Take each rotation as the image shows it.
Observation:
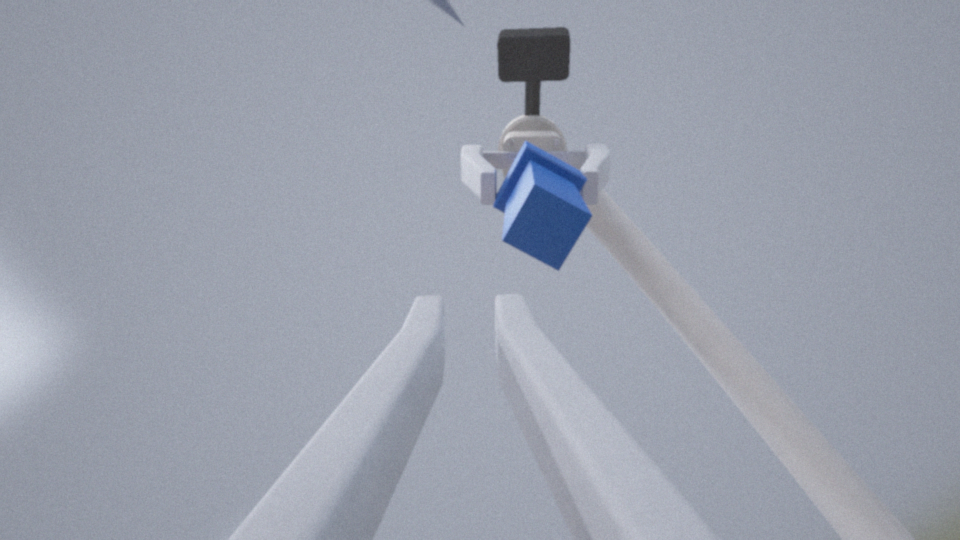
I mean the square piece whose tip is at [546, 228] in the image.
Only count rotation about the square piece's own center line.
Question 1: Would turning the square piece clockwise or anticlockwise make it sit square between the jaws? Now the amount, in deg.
28.8 degrees anticlockwise
